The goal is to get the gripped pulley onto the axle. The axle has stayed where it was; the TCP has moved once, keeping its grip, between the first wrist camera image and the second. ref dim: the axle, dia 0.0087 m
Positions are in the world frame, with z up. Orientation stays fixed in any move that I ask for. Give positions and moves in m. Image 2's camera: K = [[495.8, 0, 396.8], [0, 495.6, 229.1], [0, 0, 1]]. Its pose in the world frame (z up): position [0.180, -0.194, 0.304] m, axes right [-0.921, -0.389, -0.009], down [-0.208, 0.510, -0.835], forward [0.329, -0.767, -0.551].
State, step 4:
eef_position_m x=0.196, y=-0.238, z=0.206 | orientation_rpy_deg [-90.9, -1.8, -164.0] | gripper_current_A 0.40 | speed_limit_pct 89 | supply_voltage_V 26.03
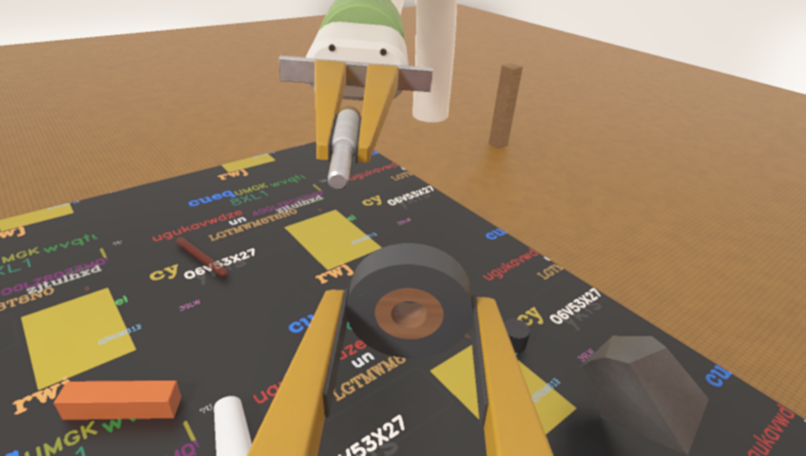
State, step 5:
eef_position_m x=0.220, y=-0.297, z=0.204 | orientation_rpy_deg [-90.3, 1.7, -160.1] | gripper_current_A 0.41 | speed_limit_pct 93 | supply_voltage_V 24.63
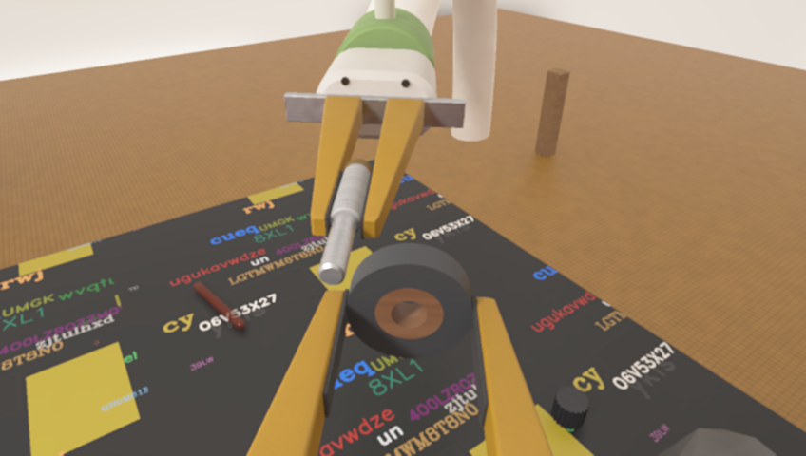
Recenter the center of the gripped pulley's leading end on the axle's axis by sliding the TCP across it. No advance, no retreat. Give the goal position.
x=0.243, y=-0.289, z=0.205
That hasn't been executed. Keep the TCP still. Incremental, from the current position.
x=0.000, y=0.000, z=0.000
